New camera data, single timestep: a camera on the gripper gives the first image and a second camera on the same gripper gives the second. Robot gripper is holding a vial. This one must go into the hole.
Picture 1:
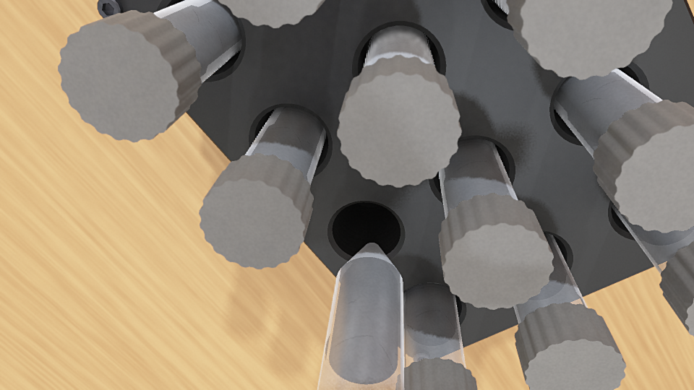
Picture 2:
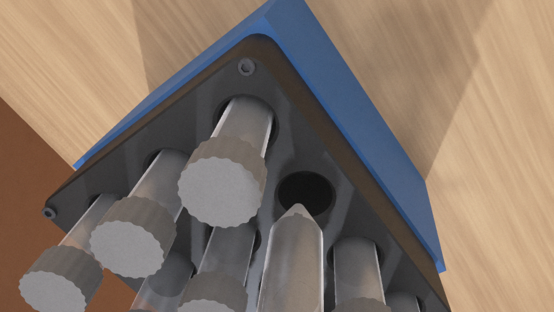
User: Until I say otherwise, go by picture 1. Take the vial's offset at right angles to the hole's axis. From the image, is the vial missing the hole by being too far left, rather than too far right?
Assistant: No
